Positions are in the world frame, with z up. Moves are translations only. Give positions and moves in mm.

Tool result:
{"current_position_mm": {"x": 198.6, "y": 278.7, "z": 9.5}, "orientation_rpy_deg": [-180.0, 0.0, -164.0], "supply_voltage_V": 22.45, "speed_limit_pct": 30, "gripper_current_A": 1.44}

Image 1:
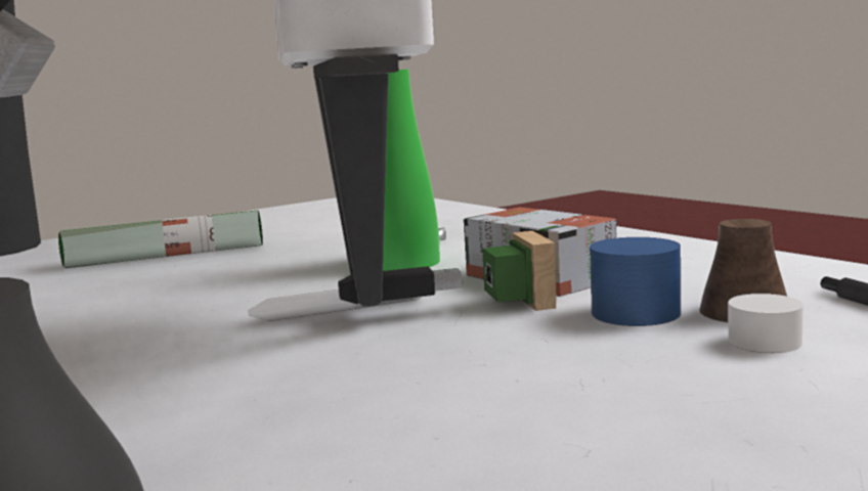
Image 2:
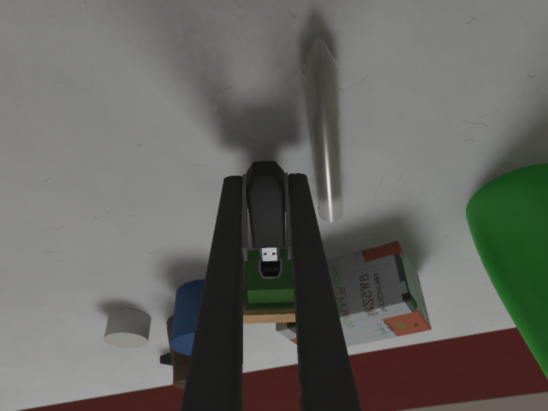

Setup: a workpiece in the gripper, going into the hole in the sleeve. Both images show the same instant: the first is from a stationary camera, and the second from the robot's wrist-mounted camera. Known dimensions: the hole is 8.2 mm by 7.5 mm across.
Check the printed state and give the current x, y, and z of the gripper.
{"x": 198.6, "y": 278.7, "z": 9.5}

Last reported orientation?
[-180.0, 0.0, -164.0]
